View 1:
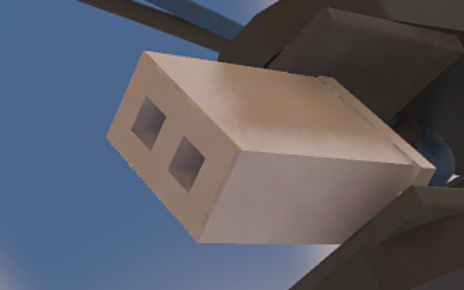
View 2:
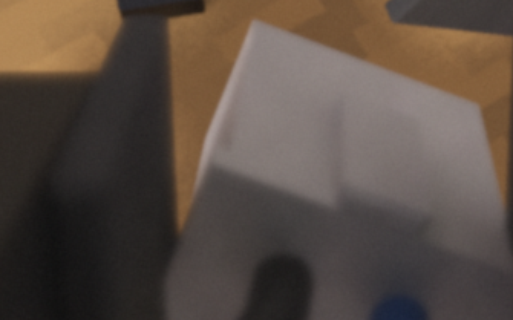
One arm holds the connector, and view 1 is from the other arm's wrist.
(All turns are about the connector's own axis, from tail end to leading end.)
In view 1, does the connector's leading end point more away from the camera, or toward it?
Toward

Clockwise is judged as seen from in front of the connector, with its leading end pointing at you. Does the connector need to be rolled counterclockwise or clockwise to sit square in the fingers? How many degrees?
Clockwise, 22.1°

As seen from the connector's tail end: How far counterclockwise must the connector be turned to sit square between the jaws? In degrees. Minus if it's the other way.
+22.1
